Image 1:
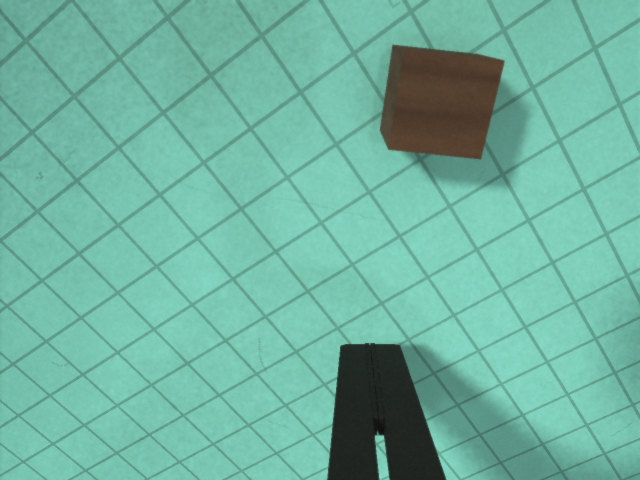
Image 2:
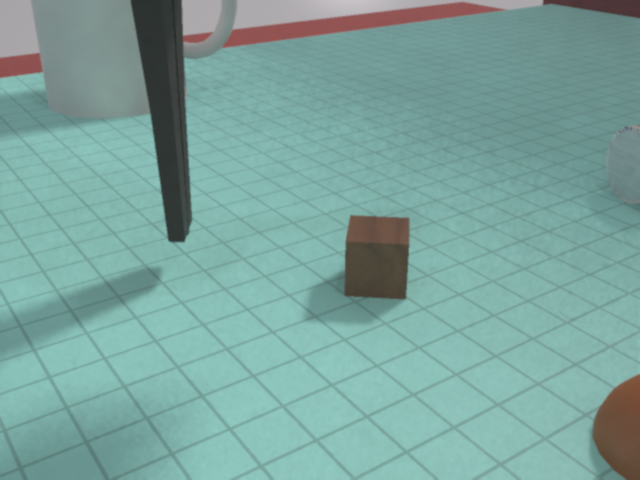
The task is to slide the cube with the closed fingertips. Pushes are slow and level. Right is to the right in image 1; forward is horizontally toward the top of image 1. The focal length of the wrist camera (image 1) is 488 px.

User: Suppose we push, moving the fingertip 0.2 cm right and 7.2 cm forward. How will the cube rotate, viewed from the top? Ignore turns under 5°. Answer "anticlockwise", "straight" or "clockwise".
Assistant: clockwise

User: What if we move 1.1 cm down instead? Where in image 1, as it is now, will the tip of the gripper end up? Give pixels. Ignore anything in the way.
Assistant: (367, 328)
